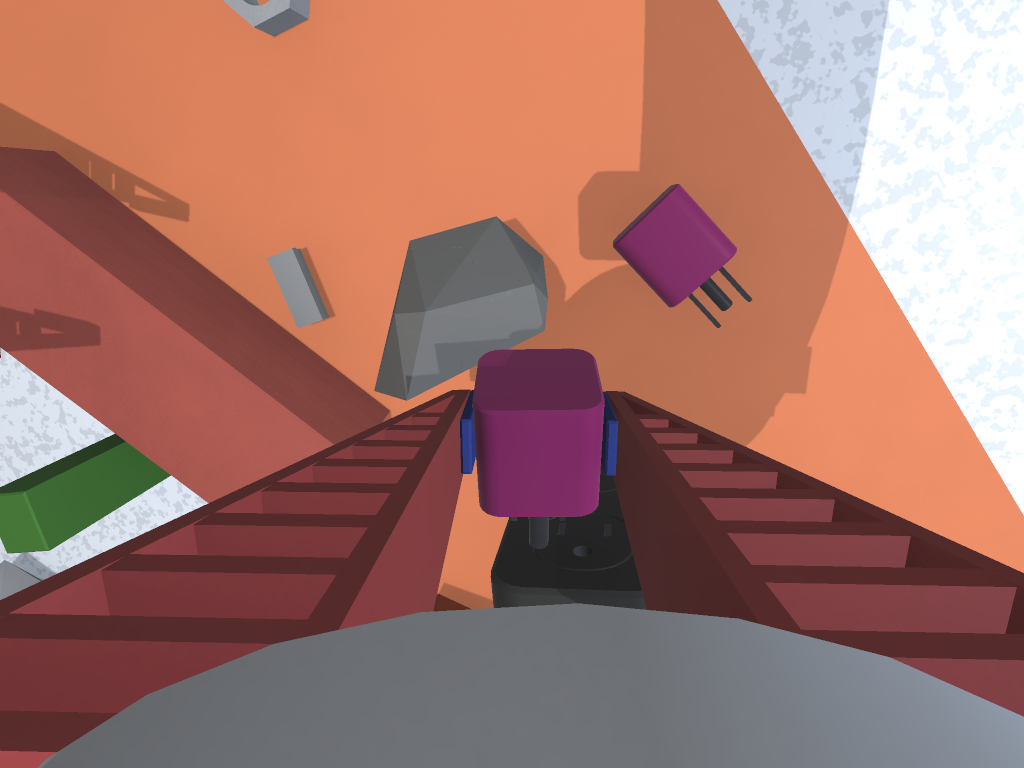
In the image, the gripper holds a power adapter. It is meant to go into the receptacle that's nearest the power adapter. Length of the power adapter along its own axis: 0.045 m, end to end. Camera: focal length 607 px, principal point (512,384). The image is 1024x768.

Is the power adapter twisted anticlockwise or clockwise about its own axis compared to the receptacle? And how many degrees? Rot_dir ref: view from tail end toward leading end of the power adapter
Anticlockwise, 7.7°
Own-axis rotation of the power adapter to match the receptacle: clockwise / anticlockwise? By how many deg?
Clockwise, 7.7°
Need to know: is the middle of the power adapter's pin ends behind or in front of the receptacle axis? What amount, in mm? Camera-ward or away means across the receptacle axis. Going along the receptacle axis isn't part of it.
In front, 6 mm
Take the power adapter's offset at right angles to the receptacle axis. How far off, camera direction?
6 mm too close to the camera.
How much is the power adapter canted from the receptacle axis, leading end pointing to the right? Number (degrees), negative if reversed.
-3.2
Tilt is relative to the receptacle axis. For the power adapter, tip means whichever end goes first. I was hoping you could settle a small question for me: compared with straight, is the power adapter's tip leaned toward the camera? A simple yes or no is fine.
No
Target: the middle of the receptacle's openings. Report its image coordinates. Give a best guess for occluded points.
(583,539)
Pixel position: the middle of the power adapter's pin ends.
(538,527)
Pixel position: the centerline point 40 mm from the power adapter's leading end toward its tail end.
(537,395)
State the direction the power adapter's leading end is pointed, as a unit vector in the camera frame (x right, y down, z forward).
[0.03, 0.87, 0.50]
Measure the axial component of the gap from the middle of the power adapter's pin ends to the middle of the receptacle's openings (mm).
7 mm
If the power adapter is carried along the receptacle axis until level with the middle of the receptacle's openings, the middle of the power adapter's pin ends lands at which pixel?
(539,552)
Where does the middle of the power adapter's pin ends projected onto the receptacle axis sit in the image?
(582,514)
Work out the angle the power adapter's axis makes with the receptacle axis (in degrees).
13.7°
